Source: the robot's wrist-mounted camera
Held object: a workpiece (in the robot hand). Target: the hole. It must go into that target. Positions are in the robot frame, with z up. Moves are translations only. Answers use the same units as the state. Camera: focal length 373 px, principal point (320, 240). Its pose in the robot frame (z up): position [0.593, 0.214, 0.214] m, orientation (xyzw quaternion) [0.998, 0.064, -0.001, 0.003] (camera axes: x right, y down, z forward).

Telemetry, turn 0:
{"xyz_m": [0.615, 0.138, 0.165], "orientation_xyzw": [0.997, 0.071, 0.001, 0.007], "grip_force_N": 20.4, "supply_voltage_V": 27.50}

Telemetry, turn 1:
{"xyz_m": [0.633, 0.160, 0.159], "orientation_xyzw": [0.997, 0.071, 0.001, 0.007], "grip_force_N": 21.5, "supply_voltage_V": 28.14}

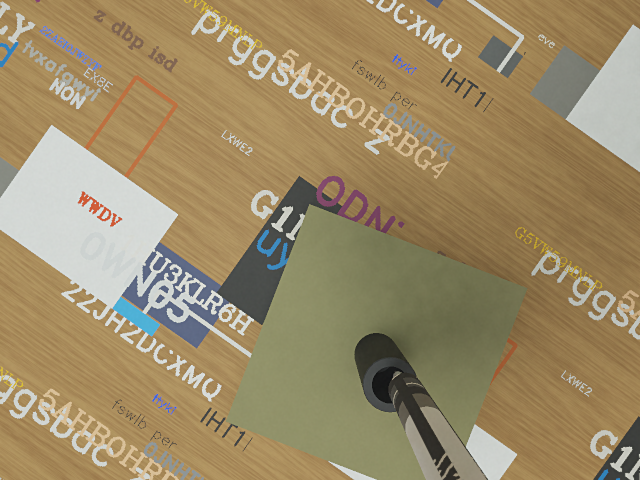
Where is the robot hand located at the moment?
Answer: [0.633, 0.160, 0.159]
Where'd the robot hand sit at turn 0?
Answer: [0.615, 0.138, 0.165]
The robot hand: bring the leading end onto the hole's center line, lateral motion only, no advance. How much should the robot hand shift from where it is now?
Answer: [-0.001, -0.007, 0.000]
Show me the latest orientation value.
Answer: [0.997, 0.071, 0.001, 0.007]
